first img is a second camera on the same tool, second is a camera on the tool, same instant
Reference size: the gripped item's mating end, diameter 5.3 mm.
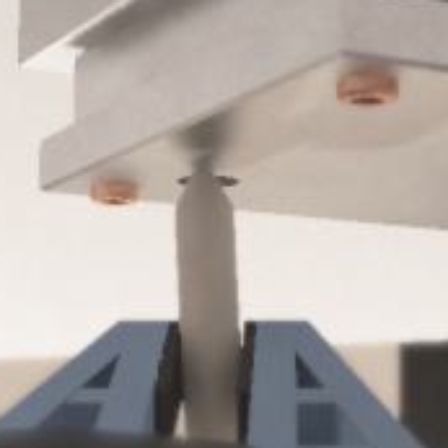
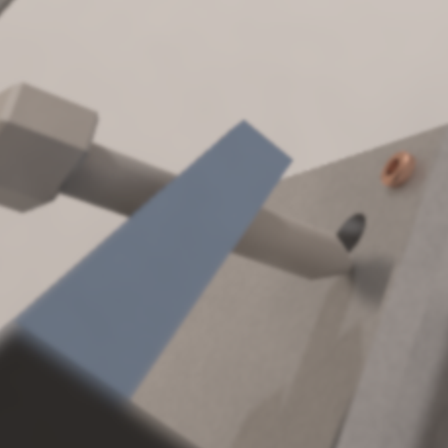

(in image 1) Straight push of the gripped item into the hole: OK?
No. Swing the gripped item's back end 3 degrees left, pivoting on its tip. Move the gripped item 0.5 mm right and 5.0 mm away from the camera. Then push it straight in.
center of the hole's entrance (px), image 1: (208, 181)
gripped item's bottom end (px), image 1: (202, 172)
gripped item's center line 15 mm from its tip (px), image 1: (210, 340)
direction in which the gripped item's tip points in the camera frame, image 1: [-0.05, -0.99, 0.15]
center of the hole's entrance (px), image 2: (348, 236)
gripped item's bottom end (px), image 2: (347, 266)
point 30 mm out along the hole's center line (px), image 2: (82, 119)
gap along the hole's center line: 0.2 mm
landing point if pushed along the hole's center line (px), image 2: (349, 267)
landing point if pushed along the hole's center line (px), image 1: (202, 170)
